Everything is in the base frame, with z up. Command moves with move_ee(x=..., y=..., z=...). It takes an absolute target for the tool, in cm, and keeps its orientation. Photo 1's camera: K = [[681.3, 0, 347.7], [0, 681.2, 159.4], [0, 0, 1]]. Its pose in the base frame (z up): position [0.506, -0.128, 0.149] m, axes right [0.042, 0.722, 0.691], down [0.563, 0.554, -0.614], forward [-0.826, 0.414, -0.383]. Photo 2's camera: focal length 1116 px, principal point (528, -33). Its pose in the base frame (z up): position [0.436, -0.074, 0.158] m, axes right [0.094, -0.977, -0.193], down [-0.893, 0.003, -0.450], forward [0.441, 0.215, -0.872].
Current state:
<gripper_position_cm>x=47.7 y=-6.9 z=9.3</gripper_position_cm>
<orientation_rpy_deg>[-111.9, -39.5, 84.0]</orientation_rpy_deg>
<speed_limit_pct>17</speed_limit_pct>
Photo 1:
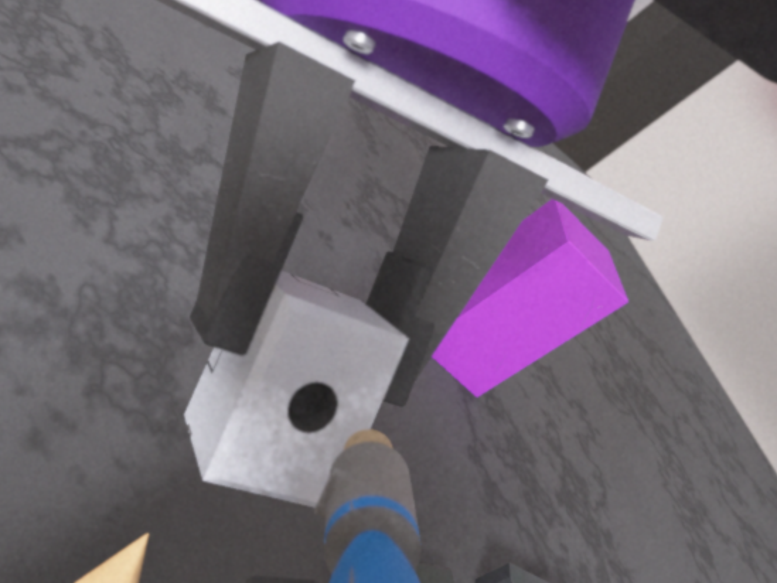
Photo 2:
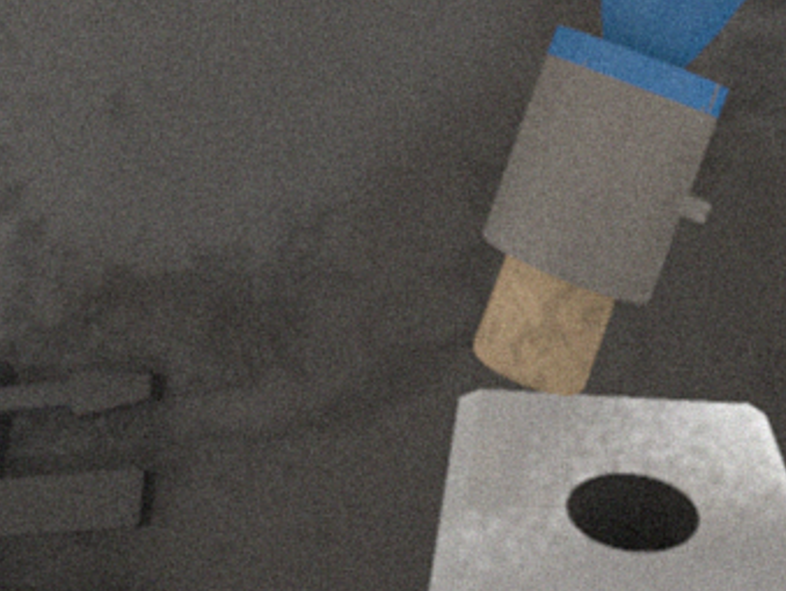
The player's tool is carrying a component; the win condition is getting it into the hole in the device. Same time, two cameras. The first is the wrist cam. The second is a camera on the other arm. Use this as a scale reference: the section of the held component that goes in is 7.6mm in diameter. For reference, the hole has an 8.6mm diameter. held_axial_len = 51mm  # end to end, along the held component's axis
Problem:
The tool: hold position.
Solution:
move_ee(x=47.7, y=-6.9, z=9.3)
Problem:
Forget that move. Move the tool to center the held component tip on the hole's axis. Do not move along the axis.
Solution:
move_ee(x=47.7, y=-7.6, z=9.2)
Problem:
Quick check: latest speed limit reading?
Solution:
17%
